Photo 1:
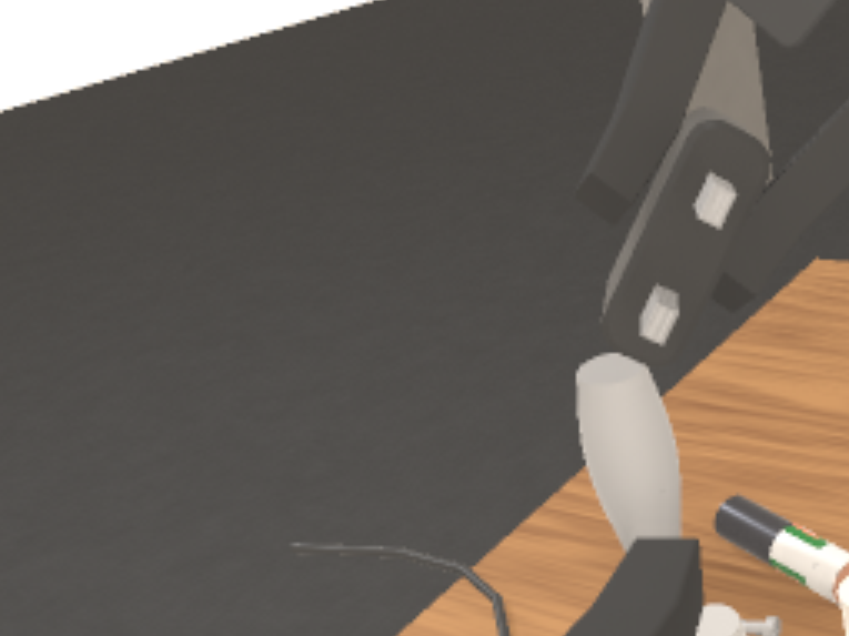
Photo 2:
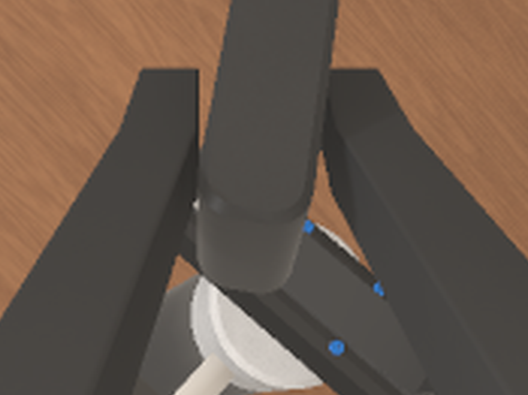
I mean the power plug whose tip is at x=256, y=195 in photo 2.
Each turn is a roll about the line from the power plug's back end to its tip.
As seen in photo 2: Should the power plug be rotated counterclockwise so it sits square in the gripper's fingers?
yes

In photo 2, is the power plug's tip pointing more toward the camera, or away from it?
away

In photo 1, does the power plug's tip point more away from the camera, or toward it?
toward

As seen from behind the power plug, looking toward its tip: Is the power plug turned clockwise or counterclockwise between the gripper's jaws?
clockwise
